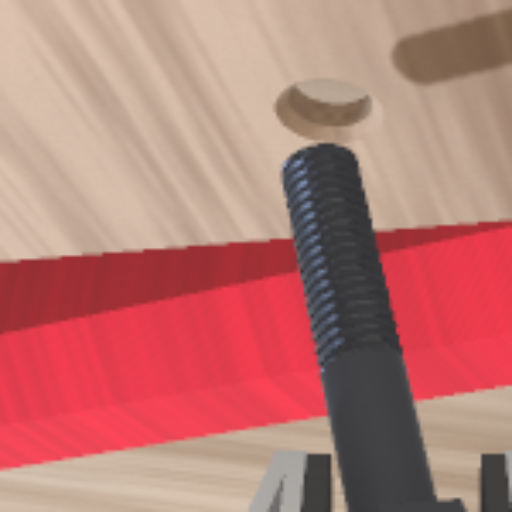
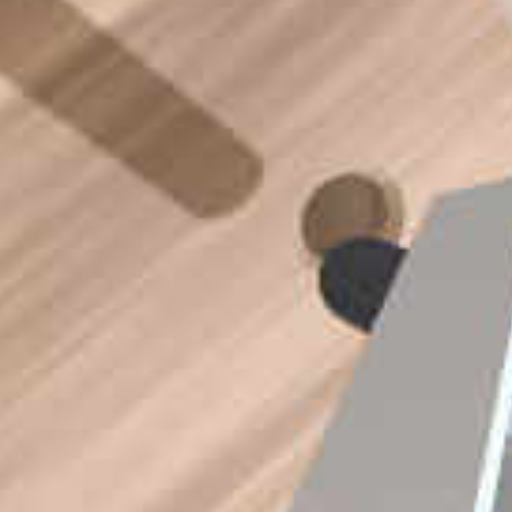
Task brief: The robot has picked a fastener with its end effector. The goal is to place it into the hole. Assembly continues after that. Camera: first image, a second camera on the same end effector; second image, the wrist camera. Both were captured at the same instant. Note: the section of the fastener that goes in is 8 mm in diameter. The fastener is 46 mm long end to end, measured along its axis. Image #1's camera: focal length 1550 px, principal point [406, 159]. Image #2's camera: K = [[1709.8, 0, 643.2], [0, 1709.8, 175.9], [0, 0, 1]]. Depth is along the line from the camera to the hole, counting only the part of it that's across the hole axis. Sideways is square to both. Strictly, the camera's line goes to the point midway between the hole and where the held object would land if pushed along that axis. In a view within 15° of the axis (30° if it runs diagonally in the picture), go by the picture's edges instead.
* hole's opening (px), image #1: [329, 112]
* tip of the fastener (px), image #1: [318, 165]
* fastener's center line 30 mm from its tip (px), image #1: [377, 436]
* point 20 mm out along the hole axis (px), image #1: [311, 278]
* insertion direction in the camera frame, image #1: [0.06, -0.82, 0.56]
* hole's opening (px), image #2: [350, 222]
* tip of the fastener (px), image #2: [360, 278]
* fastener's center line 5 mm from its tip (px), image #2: [378, 287]
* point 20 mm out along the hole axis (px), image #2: [451, 305]
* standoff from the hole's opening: 9 mm
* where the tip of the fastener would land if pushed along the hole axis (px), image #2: [317, 241]
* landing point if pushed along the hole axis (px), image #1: [327, 91]
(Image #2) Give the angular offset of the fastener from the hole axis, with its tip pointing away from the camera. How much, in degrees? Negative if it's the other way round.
15
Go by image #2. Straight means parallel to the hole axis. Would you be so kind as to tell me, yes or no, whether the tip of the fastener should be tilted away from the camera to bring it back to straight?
No
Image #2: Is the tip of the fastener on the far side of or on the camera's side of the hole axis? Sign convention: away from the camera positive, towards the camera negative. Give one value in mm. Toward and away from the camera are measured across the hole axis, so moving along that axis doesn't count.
-1
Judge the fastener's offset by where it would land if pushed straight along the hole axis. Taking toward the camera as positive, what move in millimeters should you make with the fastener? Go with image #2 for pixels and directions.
-1 mm
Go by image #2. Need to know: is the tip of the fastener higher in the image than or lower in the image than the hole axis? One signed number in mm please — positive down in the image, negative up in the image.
3
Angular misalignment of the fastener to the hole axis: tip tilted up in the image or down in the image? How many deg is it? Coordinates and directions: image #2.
down, 5 degrees
